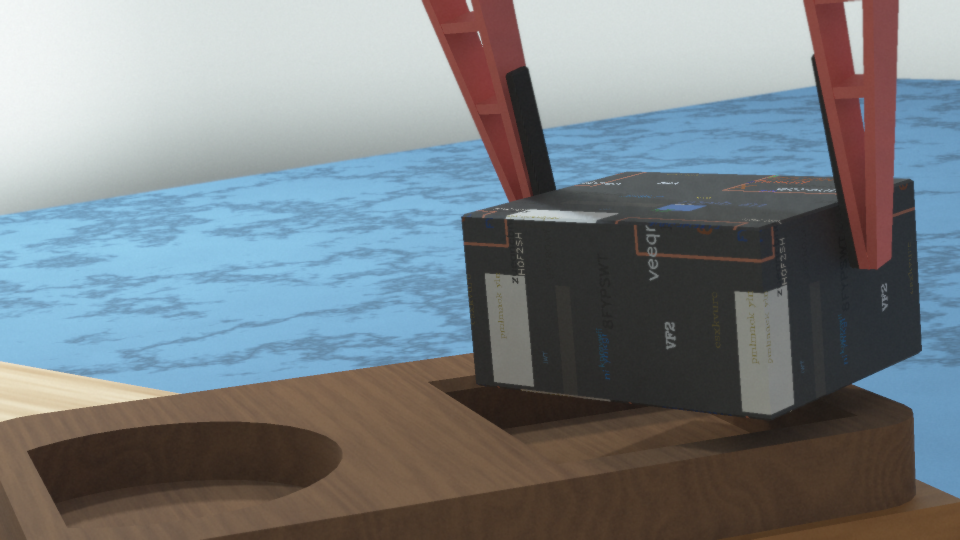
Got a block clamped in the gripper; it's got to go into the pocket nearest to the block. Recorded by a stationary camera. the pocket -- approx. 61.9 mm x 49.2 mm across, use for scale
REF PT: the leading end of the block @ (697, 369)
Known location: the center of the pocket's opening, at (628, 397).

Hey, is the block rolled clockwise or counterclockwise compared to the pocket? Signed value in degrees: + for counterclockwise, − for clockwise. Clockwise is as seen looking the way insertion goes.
30

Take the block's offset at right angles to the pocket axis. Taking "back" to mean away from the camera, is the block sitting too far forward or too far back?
too far forward

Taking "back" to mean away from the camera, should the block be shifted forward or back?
back

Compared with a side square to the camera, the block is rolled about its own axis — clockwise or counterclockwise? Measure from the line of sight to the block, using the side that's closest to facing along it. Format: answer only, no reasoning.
Clockwise

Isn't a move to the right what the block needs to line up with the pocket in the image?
No

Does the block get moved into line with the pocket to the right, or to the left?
left
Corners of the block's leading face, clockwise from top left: (476, 386), (638, 327), (922, 353), (771, 421)
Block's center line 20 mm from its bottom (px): (689, 255)
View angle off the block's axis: 76°
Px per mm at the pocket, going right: 5.7
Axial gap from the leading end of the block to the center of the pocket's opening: 6.0 mm
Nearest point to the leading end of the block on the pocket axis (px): (627, 364)
